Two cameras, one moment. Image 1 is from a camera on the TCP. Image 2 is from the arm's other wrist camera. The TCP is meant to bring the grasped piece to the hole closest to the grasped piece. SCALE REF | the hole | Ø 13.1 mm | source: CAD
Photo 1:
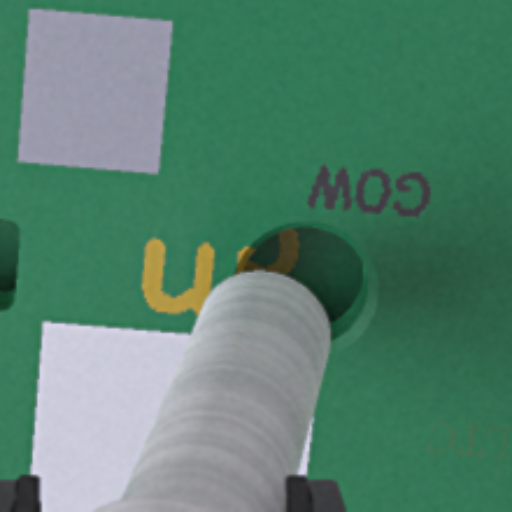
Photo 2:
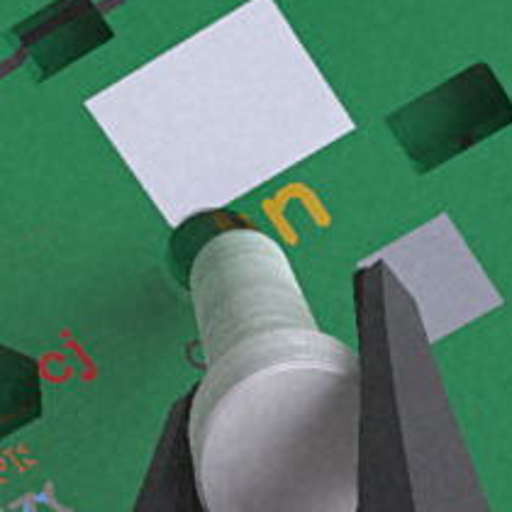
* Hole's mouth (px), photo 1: [305, 291]
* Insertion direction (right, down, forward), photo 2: [-0.01, -0.22, 0.98]
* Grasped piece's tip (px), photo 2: [240, 279]
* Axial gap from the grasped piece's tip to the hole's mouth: 10.9 mm
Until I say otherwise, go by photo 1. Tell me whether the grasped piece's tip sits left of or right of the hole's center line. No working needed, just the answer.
Left
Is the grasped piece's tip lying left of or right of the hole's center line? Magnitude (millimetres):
Left, 4.6 mm
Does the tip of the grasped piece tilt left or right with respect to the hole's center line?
Right
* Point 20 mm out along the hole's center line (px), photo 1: [323, 378]
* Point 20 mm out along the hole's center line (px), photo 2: [204, 335]
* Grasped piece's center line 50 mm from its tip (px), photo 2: [296, 454]
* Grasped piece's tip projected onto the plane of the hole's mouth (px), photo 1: [258, 288]
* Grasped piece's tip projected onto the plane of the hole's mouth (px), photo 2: [242, 240]
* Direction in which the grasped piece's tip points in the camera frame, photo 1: [0.21, -0.25, 0.95]
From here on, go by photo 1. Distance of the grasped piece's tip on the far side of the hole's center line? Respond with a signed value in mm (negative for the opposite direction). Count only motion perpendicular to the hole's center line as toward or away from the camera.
-1.2
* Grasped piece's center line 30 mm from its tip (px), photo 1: [205, 506]
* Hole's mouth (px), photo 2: [213, 257]
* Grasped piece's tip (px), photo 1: [264, 332]
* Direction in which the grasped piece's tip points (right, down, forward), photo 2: [-0.14, -0.05, 0.99]
